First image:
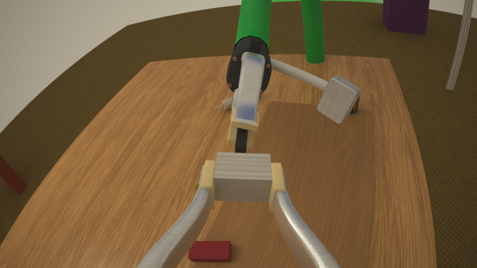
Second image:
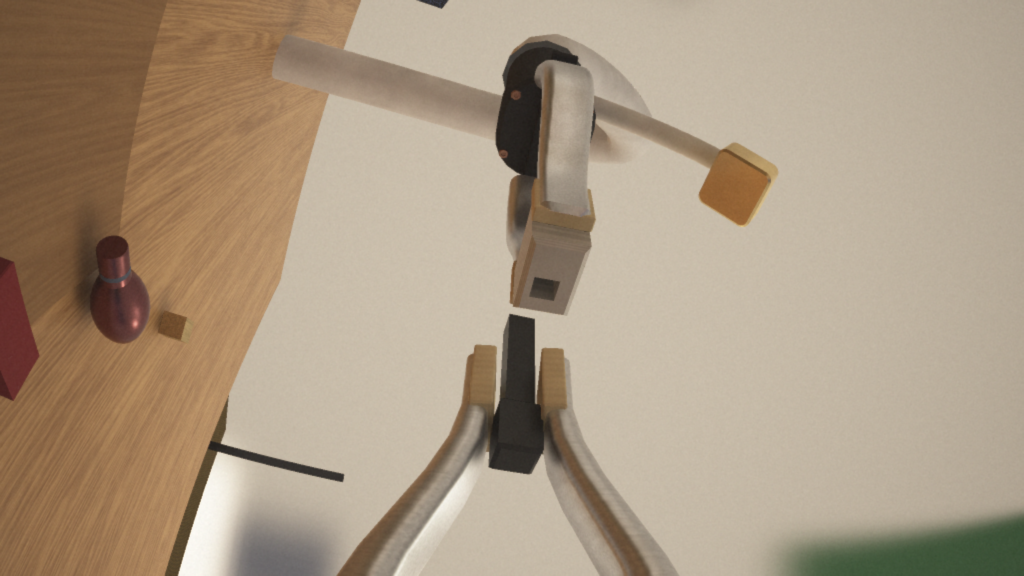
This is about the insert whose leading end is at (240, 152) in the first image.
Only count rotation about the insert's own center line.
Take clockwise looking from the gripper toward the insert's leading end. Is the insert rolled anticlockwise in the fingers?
No
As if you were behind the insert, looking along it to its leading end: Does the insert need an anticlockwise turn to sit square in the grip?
Yes
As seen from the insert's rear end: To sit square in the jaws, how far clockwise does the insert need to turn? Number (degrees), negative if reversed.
-12
